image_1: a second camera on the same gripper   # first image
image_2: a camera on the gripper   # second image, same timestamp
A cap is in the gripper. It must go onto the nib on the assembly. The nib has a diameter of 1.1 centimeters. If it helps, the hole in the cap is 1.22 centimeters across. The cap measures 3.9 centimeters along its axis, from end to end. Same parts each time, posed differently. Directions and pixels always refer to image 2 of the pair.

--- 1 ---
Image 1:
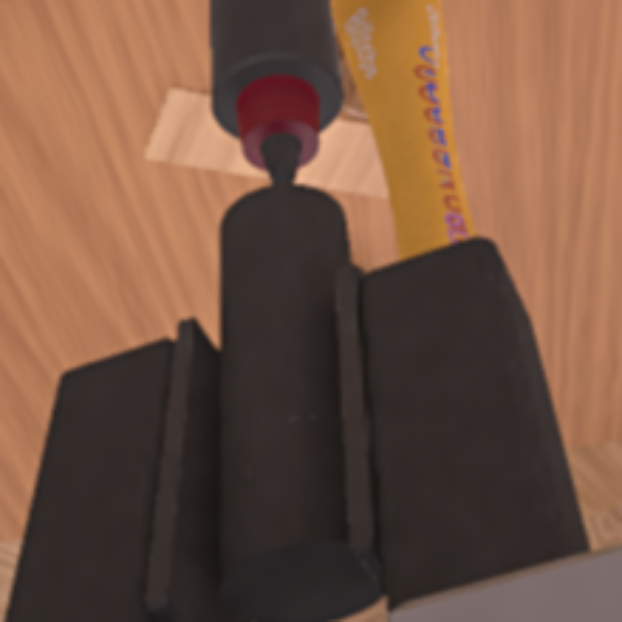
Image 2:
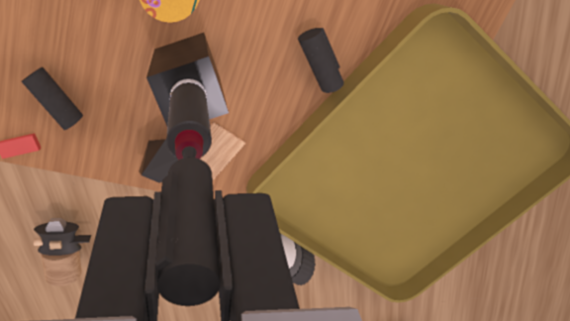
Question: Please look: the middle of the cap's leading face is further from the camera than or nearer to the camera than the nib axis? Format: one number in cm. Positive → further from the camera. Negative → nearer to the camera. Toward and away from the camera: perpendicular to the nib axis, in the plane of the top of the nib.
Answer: 0.05

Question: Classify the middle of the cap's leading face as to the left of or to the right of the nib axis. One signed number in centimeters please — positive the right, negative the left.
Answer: 0.02

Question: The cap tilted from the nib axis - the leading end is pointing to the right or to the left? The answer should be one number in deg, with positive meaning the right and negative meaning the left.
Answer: 1
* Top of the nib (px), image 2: (189, 160)
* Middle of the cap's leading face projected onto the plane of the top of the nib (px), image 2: (190, 161)

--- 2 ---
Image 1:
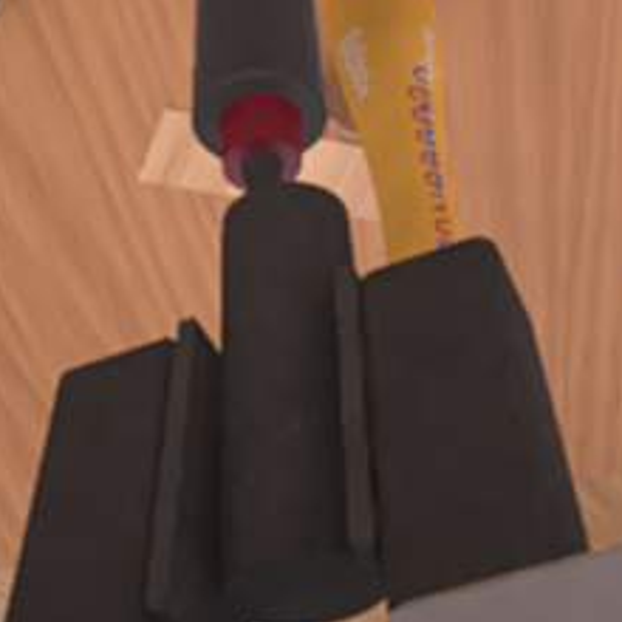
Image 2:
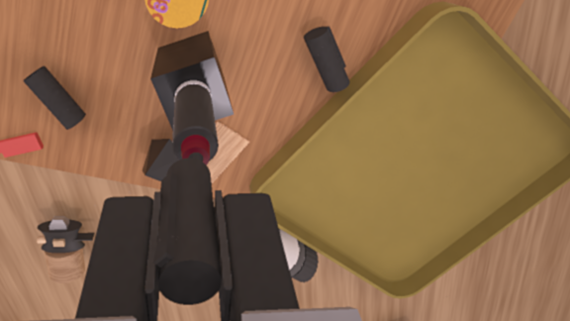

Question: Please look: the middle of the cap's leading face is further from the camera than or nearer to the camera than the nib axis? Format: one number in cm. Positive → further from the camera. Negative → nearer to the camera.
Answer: 0.00

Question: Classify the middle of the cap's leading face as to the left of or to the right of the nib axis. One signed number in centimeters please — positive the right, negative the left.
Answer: -0.26

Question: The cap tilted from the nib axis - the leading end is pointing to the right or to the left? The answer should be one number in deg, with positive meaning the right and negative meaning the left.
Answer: 0
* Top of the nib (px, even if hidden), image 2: (196, 167)
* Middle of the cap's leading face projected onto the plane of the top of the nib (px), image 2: (188, 167)

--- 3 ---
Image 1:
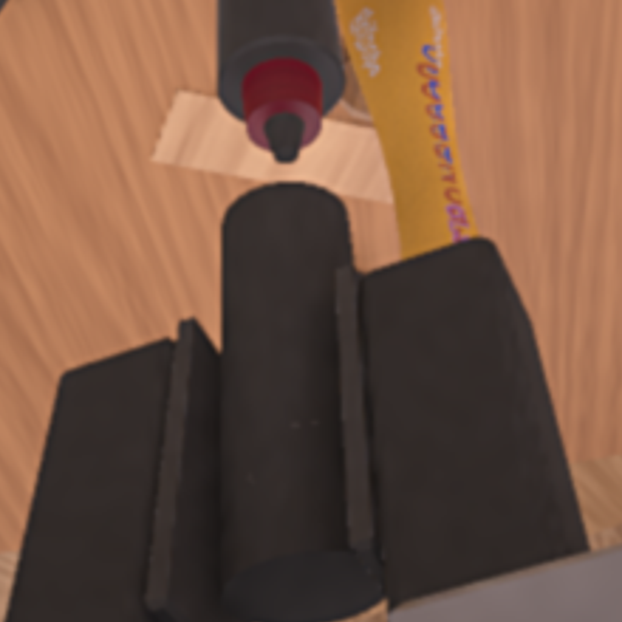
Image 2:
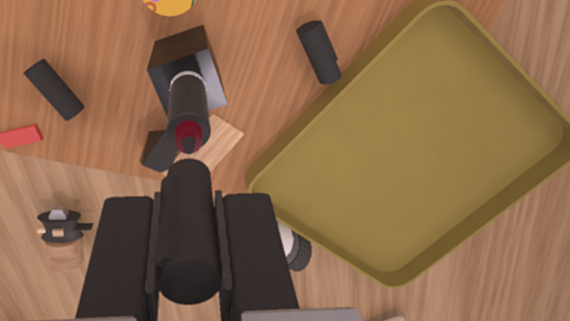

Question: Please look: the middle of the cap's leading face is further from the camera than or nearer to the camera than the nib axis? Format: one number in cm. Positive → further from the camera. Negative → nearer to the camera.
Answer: 0.20

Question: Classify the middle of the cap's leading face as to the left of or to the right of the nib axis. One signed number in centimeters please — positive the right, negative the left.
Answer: -0.01

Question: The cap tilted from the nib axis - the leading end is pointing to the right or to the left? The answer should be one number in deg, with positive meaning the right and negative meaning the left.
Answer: 0
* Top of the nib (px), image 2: (188, 150)
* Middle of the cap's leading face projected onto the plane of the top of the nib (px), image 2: (188, 155)
